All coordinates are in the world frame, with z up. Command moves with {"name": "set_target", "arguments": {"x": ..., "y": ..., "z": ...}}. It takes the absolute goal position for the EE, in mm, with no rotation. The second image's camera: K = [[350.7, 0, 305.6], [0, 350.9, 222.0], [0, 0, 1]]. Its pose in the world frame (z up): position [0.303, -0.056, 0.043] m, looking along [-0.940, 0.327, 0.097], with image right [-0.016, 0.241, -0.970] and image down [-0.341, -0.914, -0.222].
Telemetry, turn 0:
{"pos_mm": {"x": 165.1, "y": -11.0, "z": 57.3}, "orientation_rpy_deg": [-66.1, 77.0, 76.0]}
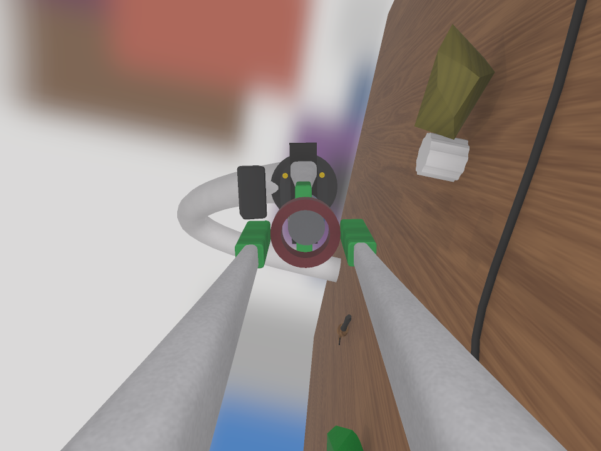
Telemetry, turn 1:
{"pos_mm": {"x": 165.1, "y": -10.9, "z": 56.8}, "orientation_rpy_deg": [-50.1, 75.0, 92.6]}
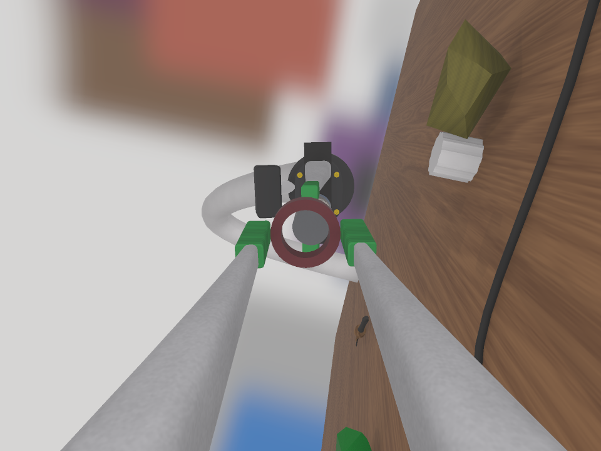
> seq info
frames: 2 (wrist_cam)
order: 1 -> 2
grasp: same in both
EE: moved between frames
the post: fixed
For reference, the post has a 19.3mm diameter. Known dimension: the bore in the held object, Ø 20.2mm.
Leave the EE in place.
{"name": "set_target", "arguments": {"x": 165.1, "y": -10.9, "z": 56.8}}

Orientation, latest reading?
[-50.1, 75.0, 92.6]
